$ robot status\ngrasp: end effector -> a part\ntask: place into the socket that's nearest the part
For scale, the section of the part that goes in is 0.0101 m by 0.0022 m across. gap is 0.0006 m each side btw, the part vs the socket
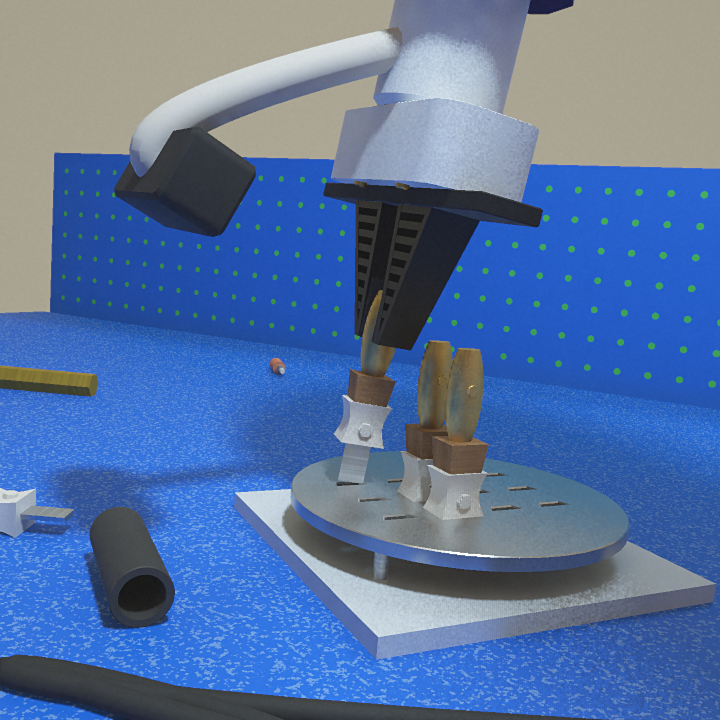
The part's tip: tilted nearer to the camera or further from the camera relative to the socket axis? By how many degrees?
Nearer, 2°
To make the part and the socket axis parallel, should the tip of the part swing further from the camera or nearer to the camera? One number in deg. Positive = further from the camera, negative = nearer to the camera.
2
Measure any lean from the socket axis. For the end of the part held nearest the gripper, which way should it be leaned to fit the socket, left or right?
left
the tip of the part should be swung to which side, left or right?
right
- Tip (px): (349,481)
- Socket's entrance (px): (349,483)
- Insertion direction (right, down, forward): [-0.08, 0.99, 0.13]
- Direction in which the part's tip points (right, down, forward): [-0.21, 0.97, 0.10]
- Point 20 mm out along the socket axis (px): (353,432)
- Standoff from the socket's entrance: 0.001 m
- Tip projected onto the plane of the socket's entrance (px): (349,483)
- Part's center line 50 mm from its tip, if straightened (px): (360,351)
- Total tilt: 8°
